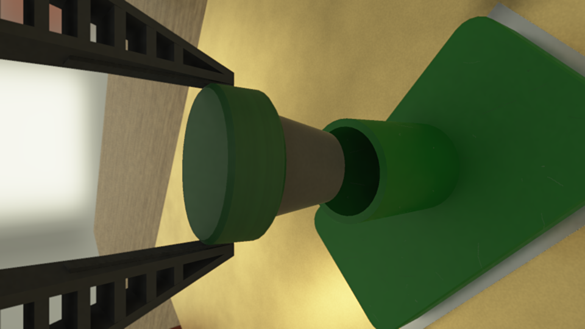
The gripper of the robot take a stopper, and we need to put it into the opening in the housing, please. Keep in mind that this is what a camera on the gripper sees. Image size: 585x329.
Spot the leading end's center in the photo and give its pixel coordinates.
(321, 167)
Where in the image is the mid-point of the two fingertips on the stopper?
(227, 164)
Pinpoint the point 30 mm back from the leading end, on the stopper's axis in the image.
(205, 163)
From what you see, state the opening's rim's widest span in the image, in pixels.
90 px
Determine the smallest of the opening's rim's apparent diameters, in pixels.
66 px
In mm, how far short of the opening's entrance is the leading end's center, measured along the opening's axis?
10.0 mm
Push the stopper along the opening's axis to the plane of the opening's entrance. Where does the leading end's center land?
(348, 165)
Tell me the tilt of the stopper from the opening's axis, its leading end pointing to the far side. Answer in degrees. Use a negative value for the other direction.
-7
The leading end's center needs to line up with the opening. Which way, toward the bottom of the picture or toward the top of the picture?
Down
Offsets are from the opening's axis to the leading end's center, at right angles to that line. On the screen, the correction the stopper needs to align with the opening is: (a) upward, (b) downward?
(b) downward
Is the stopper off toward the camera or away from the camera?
toward the camera
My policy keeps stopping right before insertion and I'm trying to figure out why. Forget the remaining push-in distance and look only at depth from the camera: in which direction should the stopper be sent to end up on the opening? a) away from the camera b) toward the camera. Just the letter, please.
a
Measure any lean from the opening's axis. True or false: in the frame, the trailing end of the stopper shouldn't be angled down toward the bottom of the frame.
False
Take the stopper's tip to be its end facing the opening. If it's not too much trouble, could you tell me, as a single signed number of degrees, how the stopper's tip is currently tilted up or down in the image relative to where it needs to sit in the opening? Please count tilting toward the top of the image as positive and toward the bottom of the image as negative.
-4°
